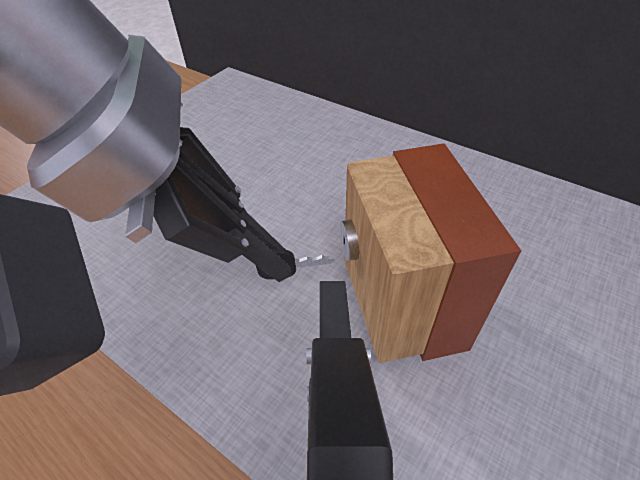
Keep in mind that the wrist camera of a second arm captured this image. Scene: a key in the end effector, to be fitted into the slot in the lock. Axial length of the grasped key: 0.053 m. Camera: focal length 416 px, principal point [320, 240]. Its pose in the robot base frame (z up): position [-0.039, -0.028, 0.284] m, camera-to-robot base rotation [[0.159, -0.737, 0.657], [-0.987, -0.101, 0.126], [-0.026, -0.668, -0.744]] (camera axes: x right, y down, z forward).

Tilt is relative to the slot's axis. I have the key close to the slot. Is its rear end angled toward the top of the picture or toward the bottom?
Top
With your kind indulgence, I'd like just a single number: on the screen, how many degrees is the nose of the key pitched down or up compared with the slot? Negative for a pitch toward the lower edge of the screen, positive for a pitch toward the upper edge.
-4°
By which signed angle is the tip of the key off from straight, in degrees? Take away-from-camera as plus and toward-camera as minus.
-7°
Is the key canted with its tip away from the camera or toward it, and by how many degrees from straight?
Tip toward the camera, 7°
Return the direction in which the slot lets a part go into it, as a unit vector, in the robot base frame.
[0.37, -0.93, 0.00]
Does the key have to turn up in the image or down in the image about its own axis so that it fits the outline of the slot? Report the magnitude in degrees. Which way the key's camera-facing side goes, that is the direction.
Hard to tell from this view: probably between 10° up and 31° down. I'd look again from closer, or from another side.
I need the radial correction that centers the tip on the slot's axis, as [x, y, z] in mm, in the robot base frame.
[1.0, 0.4, 14.5]
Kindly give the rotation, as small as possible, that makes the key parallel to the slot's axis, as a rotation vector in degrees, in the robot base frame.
[2, 1, 7]
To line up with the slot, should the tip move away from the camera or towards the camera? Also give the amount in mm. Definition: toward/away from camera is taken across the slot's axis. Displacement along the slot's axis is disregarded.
Unclear from this view: probably between 18.0 mm towards and 2.0 mm towards. A closer look or another angle would help.
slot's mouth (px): [344, 241]
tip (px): [334, 258]
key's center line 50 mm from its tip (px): [260, 266]
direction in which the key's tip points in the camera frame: [0.99, -0.11, 0.01]
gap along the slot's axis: 7.2 mm
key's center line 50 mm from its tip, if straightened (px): [260, 271]
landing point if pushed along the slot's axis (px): [344, 256]
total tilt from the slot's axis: 8°
